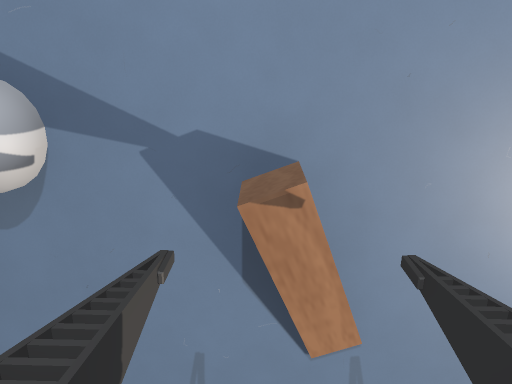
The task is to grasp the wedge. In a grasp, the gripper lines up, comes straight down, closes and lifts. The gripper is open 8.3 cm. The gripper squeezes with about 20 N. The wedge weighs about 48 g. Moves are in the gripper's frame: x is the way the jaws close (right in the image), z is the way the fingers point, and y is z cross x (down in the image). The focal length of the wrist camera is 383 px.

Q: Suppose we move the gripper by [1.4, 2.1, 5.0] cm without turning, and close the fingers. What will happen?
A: It's held firmly, and lifts cleanly.

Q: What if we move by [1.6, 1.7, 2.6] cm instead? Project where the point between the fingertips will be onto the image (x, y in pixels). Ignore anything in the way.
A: [317, 266]

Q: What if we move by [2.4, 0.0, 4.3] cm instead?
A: [332, 217]
